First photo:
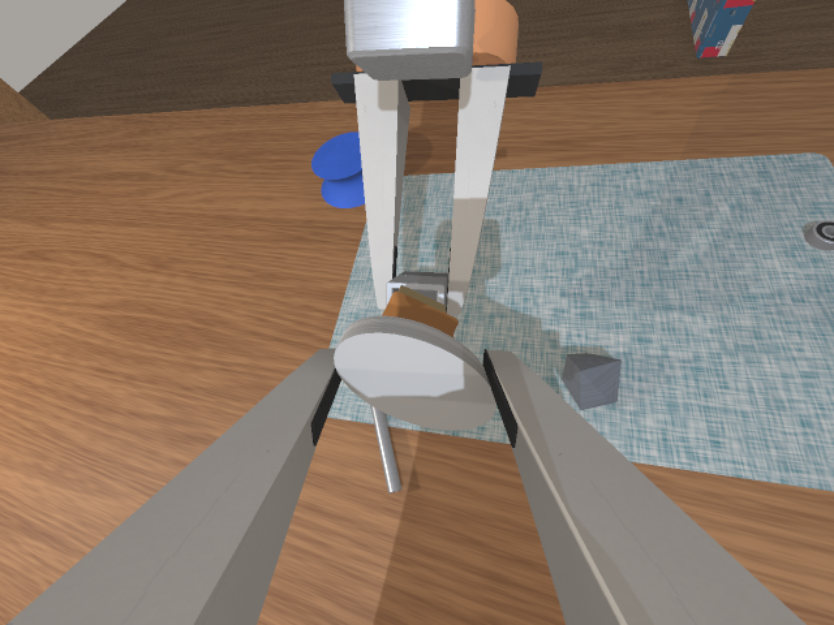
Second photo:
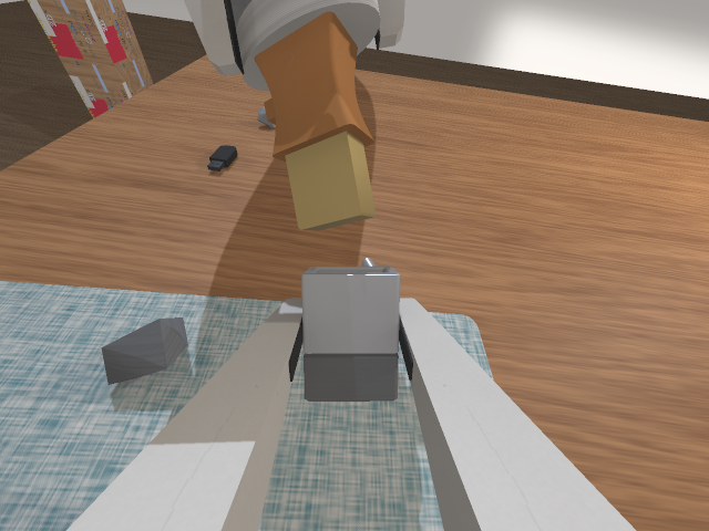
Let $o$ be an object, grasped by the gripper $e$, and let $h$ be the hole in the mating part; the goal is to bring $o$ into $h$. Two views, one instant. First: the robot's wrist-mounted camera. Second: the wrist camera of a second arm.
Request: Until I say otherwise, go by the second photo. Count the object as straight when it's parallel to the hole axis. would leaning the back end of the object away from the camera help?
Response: no

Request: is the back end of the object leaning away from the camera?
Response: yes

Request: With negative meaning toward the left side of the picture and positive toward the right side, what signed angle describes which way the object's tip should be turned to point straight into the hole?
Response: -10°

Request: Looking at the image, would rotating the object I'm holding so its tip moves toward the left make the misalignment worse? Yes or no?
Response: No

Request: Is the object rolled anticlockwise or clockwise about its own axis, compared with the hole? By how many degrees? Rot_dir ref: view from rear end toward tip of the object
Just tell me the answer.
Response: 25 degrees clockwise

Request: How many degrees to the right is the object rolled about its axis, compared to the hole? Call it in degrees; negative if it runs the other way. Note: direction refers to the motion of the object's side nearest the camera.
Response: -25

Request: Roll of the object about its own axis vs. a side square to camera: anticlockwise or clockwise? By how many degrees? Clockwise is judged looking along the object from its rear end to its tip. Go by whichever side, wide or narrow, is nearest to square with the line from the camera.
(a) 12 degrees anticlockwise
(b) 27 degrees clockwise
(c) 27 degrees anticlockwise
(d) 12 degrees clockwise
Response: b

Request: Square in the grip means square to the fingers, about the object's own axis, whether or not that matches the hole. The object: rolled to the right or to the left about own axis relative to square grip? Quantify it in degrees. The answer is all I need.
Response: 25 degrees left

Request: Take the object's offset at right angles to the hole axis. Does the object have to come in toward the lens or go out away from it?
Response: out

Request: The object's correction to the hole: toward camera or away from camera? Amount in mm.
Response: Away from camera, 2.7 mm.
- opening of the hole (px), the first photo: [414, 302]
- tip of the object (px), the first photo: [417, 305]
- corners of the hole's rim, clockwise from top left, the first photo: [392, 289], [437, 291], [436, 316], [392, 313]
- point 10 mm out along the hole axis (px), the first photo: [410, 307]
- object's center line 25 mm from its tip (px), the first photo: [417, 326]
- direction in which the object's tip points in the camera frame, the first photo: [0.00, -0.36, 0.93]
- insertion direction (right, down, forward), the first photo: [0.18, -0.25, 0.95]
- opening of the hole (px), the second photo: [351, 269]
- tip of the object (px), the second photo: [337, 223]
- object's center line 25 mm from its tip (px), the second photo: [323, 146]
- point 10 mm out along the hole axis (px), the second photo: [350, 240]
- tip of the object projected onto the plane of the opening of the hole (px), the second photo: [338, 271]
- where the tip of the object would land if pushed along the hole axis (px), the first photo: [422, 298]
